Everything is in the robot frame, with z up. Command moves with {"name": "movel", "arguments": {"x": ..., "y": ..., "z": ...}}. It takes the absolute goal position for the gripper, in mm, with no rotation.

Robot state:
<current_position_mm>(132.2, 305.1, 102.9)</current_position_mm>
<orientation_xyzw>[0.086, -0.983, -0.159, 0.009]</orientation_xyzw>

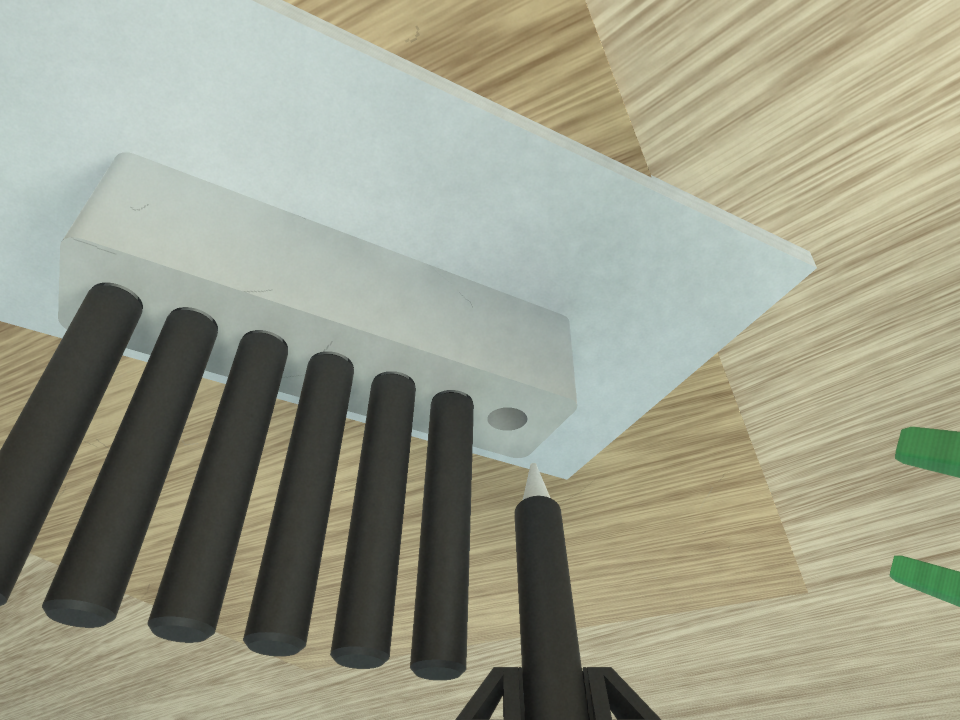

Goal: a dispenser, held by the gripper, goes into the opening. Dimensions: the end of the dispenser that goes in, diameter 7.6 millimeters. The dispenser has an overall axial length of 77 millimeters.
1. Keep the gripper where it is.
{"name": "movel", "arguments": {"x": 132.2, "y": 305.1, "z": 102.9}}
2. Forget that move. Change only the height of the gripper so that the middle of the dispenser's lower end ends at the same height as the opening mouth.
{"name": "movel", "arguments": {"x": 132.2, "y": 305.1, "z": 91.9}}
